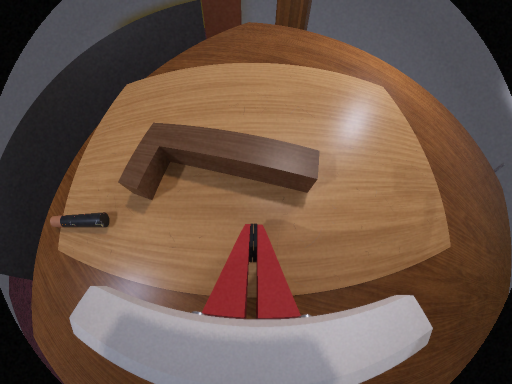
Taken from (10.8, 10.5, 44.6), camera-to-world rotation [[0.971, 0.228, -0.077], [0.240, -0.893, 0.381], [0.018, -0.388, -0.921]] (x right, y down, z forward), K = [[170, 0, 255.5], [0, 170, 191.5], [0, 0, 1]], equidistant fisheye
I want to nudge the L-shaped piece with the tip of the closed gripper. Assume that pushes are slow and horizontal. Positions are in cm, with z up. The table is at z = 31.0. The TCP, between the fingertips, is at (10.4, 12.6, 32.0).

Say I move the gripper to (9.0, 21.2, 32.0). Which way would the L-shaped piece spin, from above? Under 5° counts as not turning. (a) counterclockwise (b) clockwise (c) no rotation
a

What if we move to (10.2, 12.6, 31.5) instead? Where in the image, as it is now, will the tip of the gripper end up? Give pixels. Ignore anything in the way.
(251, 231)
